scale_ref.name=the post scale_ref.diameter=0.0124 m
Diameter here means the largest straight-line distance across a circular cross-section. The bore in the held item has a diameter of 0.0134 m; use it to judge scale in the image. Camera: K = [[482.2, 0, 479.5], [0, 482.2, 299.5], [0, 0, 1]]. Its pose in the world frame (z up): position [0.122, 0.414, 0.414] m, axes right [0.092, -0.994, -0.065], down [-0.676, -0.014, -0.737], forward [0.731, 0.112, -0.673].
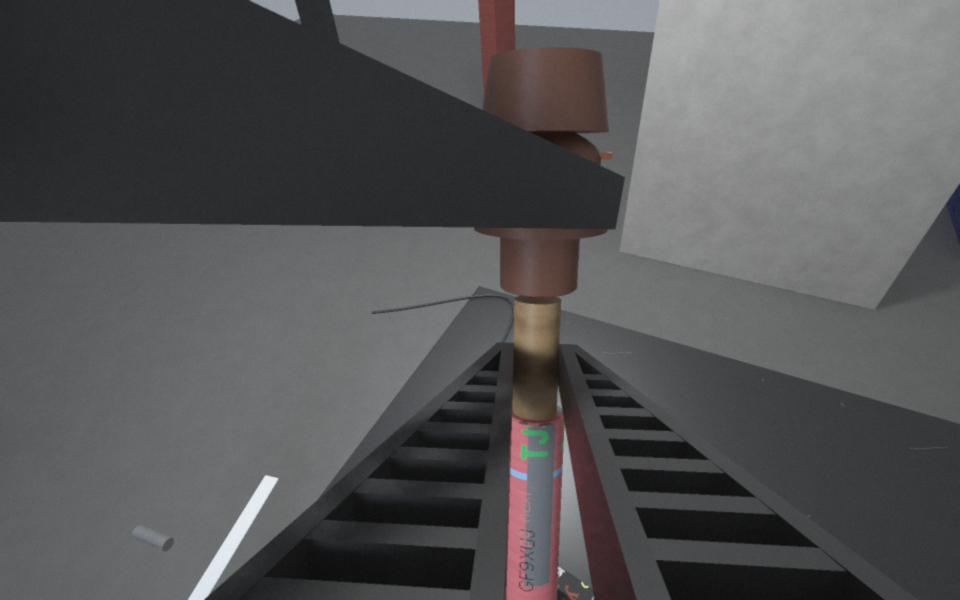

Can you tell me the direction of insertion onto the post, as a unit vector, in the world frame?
[-0.50, 0.01, -0.87]

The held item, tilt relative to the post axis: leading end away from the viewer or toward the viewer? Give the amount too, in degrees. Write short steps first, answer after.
Leading end at (538, 286)
50 mm back along its center line: (544, 82)
If it were straight, that would be at (543, 85)
The difference has a component of 4.0 px toward the viewer
At about 0.9 px/mm, that's 4.0 / 0.9 = 4.4 mm
Its rear end leans asin(4.4 / 50) = 5° that way, so its leading end points away from the viewer
Answer: away, 5°

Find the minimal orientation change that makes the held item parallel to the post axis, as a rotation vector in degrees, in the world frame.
[0, 5, 0]

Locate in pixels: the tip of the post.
(537, 299)

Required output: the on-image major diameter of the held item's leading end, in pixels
77 px

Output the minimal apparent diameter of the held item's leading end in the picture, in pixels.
21 px

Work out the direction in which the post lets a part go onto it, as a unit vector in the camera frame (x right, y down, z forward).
[0.00, 0.98, 0.22]

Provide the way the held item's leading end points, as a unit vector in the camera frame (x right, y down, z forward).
[0.01, 0.95, 0.30]

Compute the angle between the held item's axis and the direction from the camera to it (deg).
74°

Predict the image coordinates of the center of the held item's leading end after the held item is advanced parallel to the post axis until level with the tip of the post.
(537, 297)
